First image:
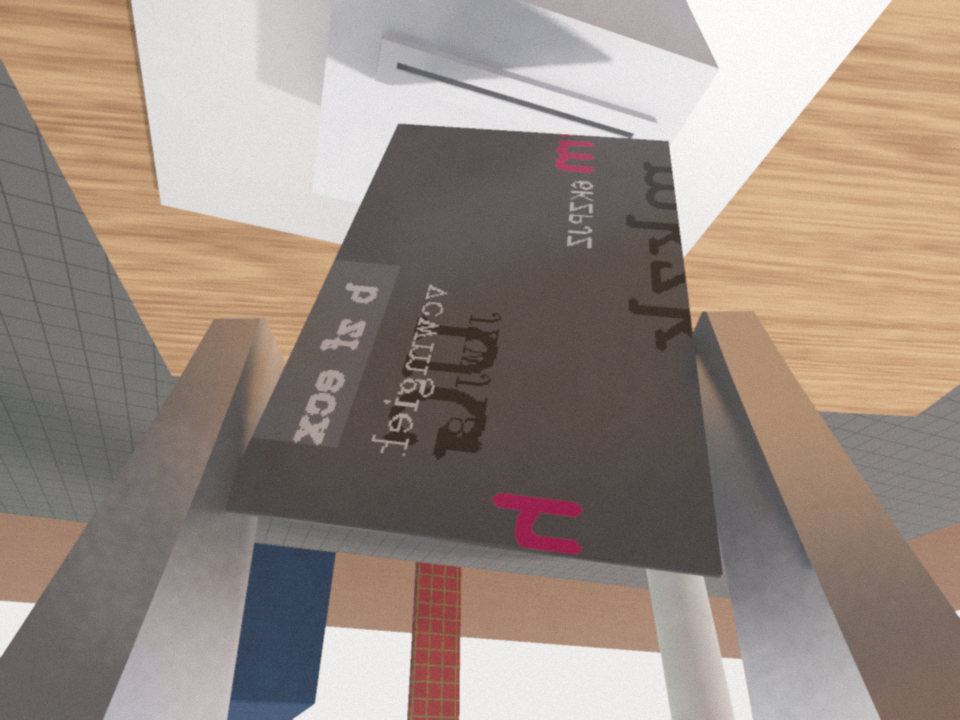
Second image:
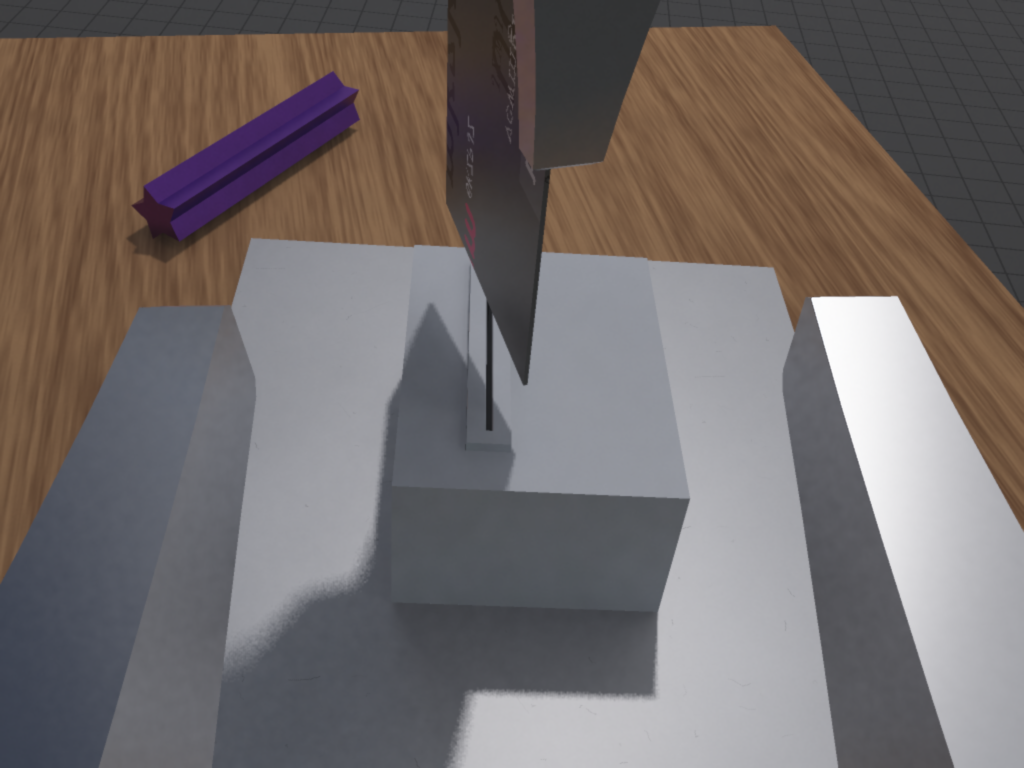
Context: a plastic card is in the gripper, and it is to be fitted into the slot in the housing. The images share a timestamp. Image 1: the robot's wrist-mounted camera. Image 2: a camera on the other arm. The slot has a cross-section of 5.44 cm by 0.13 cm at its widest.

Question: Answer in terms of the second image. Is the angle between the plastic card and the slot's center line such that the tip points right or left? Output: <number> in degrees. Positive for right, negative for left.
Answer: 1

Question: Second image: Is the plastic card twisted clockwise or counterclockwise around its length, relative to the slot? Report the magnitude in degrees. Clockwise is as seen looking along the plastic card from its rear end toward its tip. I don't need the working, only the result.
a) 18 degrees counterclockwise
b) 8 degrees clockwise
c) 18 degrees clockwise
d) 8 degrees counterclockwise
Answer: a

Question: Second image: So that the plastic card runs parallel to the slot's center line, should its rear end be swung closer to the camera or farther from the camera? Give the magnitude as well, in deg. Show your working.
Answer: Tip at [483, 288]
50 mm back along its center line: [493, 90]
If it were straight, that would be at [500, 65]
The difference has a component of 21.7 px closer to the camera
At about 2.63 px/mm, that's 21.7 / 2.63 = 8.3 mm
Its rear end leans asin(8.3 / 50) = 10° that way, so its tip points farther from the camera
Answer: farther, 10 degrees
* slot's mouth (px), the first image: [520, 103]
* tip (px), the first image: [530, 133]
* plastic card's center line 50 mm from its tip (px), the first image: [500, 307]
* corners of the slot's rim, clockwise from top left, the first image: [402, 64], [630, 132], [627, 137], [401, 70]
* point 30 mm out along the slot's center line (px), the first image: [528, 191]
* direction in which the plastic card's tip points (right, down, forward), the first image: [0.14, -0.75, 0.64]
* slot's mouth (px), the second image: [489, 341]
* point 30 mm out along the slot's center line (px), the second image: [498, 227]
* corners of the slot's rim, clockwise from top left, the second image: [487, 270], [492, 270], [492, 426], [485, 426]
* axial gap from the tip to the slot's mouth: 14.2 mm
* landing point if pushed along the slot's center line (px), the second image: [480, 339]
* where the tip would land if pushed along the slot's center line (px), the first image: [526, 95]
